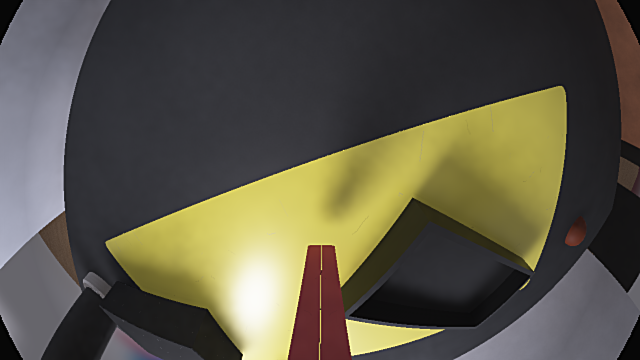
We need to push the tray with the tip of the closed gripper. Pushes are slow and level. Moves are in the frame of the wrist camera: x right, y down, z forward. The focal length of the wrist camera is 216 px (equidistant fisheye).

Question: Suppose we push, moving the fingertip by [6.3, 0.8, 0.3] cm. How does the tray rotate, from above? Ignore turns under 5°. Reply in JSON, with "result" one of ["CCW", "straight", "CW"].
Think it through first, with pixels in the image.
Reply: The push goes from [321, 248] to [434, 255].
In the image, it goes mostly right.
The center of mass is at [456, 284].
The push's line passes above the center of mass.
Pushing right, above the center of mass, turns it clockwise.
Answer: {"result": "CW"}

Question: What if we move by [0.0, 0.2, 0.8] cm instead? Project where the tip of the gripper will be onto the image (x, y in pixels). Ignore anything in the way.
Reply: [321, 248]

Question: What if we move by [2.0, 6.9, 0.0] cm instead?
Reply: [354, 349]
